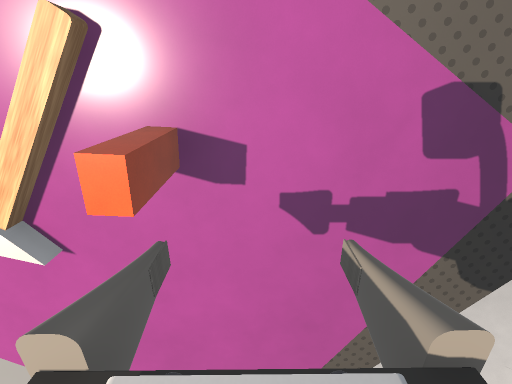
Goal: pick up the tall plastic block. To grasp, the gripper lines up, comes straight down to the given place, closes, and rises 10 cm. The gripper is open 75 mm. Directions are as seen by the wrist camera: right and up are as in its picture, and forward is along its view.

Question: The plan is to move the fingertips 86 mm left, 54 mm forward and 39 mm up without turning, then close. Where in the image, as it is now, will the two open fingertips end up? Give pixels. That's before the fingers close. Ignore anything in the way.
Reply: [64, 172] and [180, 171]

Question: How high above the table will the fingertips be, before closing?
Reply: 31 mm

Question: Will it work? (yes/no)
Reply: yes
